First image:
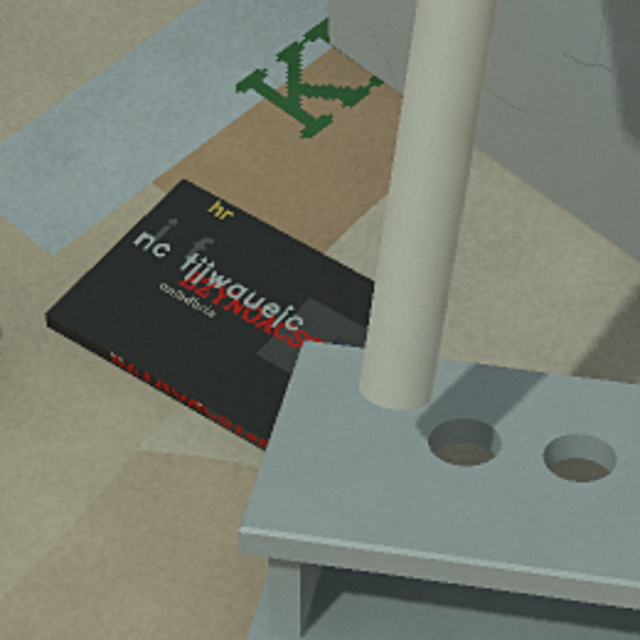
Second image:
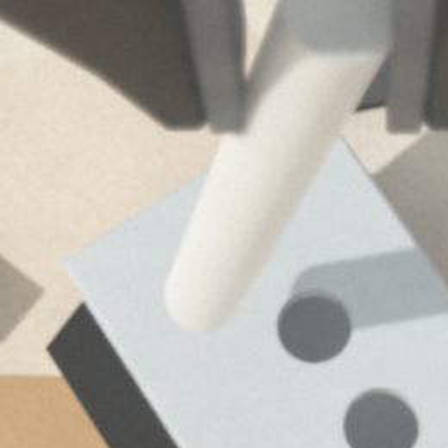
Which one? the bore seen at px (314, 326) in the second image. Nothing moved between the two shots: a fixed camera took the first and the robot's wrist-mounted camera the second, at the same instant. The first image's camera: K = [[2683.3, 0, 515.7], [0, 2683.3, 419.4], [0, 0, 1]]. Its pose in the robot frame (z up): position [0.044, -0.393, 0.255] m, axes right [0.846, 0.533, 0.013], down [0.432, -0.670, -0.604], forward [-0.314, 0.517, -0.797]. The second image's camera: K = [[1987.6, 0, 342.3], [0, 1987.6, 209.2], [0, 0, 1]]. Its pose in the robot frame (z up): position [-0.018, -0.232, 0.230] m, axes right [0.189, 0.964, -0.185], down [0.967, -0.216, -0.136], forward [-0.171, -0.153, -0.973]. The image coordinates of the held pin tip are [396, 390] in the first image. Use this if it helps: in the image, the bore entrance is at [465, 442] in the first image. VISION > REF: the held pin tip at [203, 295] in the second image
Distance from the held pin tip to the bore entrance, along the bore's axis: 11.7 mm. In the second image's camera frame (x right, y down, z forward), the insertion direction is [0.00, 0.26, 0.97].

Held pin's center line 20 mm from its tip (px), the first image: [427, 195]
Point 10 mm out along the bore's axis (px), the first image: [468, 360]
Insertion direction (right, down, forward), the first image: [-0.05, 0.76, 0.64]
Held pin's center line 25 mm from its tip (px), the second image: [239, 219]
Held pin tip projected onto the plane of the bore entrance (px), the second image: [212, 323]
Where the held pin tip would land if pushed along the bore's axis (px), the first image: [393, 487]

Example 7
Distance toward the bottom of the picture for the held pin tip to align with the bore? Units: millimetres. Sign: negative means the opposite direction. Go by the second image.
0.3

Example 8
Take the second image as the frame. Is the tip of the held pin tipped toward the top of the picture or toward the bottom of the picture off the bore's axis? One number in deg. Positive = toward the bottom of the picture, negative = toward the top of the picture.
0

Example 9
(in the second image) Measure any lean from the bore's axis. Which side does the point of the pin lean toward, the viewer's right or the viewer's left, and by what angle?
The viewer's left, 10°

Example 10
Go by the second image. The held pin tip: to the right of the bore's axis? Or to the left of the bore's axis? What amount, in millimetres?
Left, 9.4 mm

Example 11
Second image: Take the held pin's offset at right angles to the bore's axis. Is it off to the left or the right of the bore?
left
